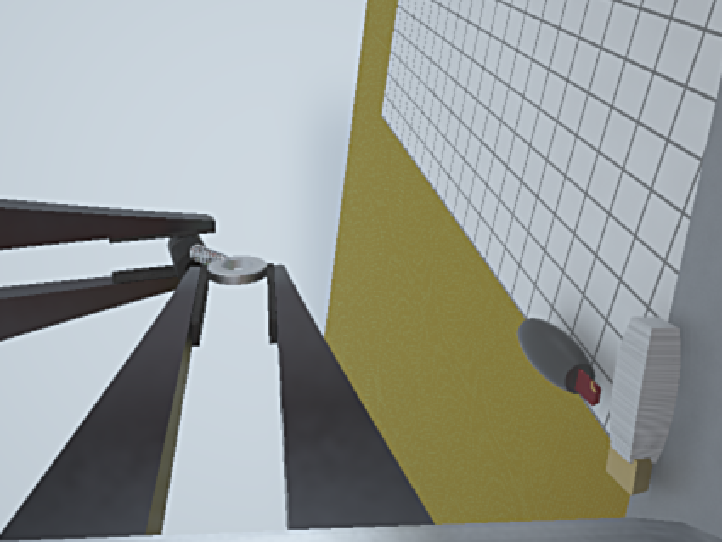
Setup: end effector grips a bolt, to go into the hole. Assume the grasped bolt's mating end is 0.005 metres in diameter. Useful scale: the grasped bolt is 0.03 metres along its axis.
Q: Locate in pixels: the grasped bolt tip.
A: (196, 252)
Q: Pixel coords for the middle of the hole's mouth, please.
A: (194, 268)
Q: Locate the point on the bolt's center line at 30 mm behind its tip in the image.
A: (254, 277)
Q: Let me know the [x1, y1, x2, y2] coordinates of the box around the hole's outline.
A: [185, 259, 204, 277]
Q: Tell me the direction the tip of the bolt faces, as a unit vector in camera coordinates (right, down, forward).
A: [-0.62, -0.19, 0.76]
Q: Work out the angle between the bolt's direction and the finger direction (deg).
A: 36 degrees
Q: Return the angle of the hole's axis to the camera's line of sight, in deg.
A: 23 degrees
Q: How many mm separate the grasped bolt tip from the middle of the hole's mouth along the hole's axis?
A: 6.5 mm
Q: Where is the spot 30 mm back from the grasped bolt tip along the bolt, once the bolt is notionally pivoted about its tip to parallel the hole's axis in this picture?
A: (213, 290)
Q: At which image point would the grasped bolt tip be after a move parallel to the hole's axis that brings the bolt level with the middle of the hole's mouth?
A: (193, 245)
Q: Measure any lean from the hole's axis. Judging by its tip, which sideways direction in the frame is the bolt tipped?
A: Left
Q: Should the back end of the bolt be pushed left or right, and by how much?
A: Left, 22°
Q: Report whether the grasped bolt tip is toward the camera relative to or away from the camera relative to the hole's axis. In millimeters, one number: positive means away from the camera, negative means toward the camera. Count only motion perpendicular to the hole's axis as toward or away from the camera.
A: -7.3
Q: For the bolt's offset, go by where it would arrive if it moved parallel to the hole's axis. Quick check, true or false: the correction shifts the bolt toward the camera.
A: False
